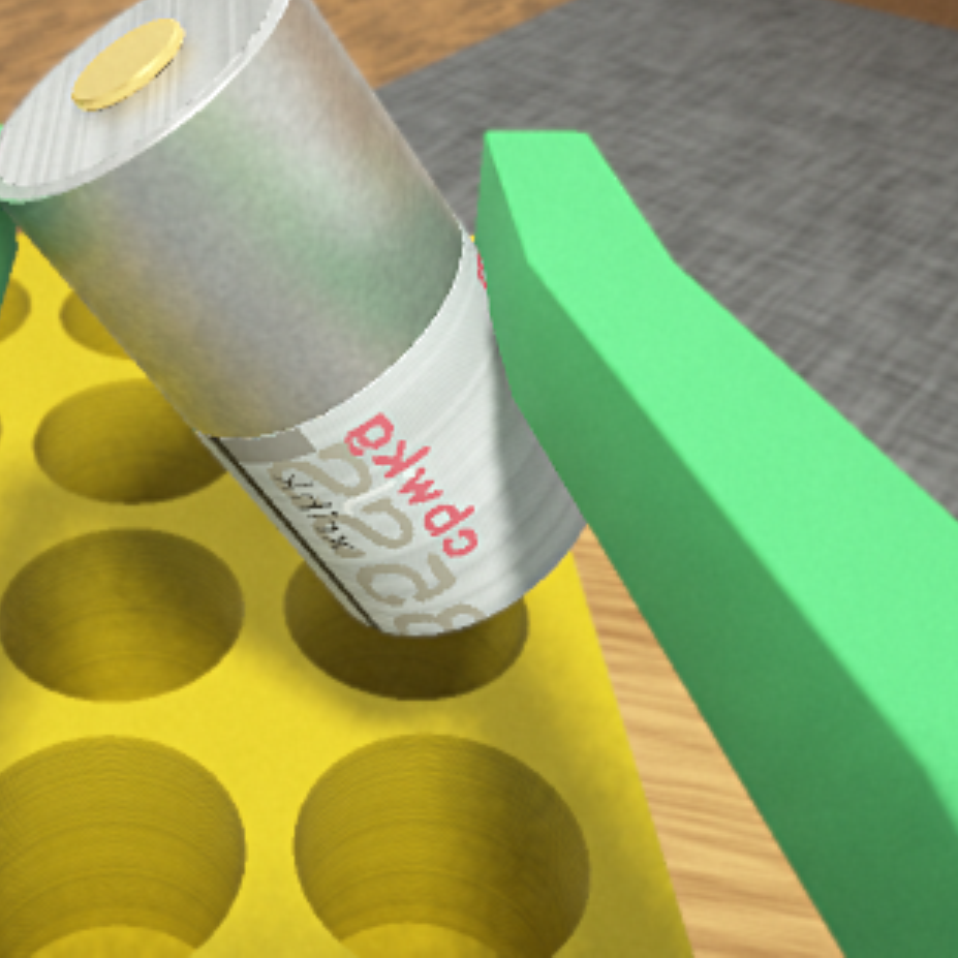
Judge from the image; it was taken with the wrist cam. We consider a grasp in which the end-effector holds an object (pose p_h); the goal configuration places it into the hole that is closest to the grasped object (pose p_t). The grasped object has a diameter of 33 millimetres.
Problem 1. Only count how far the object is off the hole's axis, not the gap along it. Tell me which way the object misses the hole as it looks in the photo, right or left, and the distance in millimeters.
Left, 1.5 millimeters
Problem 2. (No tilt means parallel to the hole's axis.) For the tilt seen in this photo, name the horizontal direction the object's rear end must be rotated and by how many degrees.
Right, 32°
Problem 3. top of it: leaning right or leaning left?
left
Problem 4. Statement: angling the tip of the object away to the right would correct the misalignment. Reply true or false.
false
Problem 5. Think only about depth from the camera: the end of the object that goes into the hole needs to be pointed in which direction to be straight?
Toward the camera
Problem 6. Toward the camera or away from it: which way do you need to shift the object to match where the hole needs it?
Toward
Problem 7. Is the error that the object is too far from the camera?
Yes
